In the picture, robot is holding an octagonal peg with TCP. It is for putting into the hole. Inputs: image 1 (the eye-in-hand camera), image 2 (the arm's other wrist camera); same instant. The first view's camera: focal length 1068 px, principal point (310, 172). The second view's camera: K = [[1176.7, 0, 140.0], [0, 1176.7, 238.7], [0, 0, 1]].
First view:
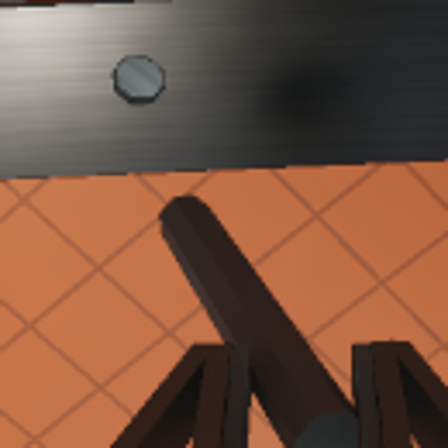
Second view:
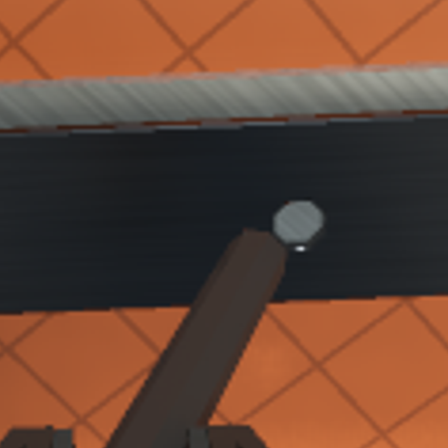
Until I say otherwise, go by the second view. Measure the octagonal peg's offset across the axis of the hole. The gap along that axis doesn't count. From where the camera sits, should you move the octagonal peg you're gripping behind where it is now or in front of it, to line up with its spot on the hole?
Behind

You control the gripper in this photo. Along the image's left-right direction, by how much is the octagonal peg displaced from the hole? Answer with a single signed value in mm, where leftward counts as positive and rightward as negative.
+6.3 mm

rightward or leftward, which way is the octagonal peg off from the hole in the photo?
leftward

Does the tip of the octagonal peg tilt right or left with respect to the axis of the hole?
Right

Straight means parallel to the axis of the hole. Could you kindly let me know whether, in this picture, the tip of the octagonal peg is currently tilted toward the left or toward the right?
The tip is tilted toward the right.

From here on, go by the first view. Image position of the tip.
(184, 219)

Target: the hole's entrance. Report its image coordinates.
(138, 80)

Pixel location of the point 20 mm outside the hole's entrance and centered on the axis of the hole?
(118, 127)

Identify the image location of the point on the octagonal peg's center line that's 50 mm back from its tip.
(319, 427)

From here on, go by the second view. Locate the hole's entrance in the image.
(299, 225)

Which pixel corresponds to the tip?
(257, 256)

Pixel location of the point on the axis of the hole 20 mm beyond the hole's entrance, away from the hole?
(320, 285)

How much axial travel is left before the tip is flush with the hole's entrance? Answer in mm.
30.5 mm

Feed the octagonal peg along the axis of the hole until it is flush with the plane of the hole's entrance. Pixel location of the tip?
(235, 167)

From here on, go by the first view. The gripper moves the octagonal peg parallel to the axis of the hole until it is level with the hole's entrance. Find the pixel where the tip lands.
(203, 134)

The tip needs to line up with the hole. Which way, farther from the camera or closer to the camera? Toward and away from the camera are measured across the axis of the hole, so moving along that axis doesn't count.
Closer

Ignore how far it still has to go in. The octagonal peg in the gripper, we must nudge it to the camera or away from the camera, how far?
To the camera, 5.3 mm.
